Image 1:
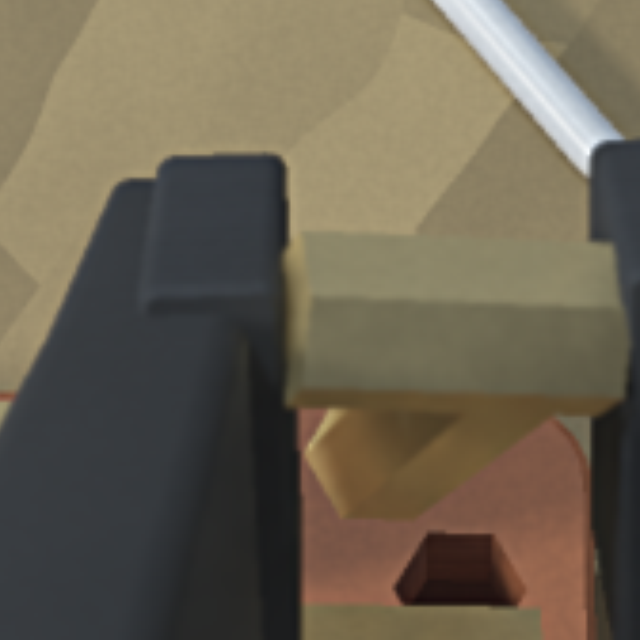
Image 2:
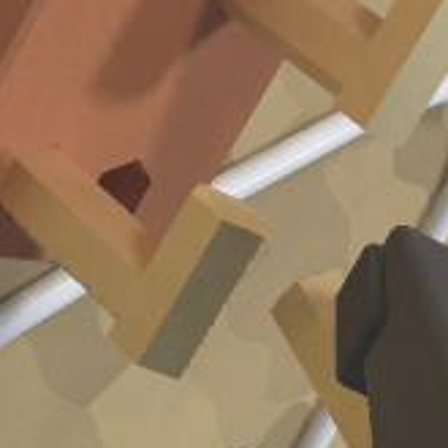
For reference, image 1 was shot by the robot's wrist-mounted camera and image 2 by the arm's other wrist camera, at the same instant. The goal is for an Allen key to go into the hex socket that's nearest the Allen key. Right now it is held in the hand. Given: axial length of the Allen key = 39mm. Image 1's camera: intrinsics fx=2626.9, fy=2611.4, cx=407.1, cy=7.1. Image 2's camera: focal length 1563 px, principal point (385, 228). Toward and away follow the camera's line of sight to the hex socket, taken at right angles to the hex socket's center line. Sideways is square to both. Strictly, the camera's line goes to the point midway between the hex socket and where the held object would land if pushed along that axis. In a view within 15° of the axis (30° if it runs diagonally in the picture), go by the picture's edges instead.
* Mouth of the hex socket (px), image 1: (460, 589)
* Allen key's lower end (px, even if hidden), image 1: (374, 457)
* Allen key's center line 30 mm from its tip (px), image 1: (496, 348)
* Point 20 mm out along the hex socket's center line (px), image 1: (465, 498)
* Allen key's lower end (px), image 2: (308, 295)
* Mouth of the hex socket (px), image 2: (117, 195)
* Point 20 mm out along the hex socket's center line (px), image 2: (231, 298)
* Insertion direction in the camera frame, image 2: [-0.69, -0.56, 0.47]
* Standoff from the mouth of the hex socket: 28.0 mm
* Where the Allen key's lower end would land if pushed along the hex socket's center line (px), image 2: (141, 150)
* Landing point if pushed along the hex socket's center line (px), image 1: (378, 590)

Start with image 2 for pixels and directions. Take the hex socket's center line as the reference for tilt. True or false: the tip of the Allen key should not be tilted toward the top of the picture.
True

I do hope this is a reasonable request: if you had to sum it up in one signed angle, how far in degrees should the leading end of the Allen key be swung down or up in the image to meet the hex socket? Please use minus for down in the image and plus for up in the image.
-16°

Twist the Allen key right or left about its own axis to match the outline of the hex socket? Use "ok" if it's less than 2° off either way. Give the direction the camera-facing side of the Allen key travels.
Right

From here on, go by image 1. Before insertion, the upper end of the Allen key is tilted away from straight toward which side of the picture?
Right

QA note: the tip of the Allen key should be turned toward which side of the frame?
Right
